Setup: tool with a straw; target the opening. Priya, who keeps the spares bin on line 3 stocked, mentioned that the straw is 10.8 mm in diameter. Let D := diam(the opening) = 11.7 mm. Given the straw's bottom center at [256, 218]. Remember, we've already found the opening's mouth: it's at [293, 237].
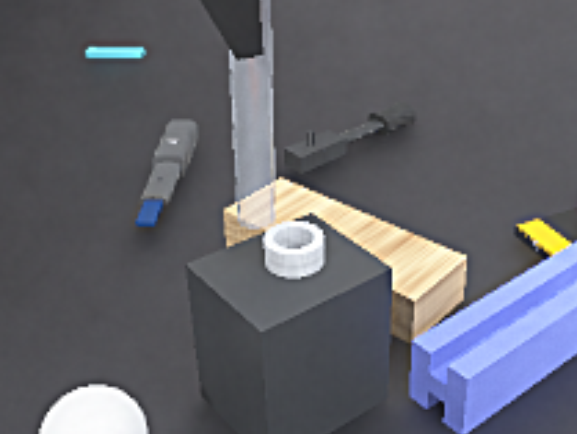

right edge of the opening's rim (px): [314, 236]
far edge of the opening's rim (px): [292, 226]
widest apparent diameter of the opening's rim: 41 px
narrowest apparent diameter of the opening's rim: 22 px
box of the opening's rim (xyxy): [273, 226, 314, 248]
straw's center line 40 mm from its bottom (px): [251, 89]
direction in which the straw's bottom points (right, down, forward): [-0.04, 0.85, 0.52]
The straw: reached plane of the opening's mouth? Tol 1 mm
no
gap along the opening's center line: 5 mm
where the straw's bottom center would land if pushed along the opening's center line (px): [257, 234]
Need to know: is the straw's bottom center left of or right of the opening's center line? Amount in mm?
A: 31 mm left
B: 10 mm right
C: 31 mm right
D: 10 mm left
D
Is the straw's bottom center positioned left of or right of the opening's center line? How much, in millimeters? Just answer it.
left, 10 mm
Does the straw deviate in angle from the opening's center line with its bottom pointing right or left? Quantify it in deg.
left, 1 degree
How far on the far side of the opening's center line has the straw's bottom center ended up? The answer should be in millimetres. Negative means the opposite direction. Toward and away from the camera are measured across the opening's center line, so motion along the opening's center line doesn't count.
3
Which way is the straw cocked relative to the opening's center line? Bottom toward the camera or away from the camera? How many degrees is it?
0 degrees
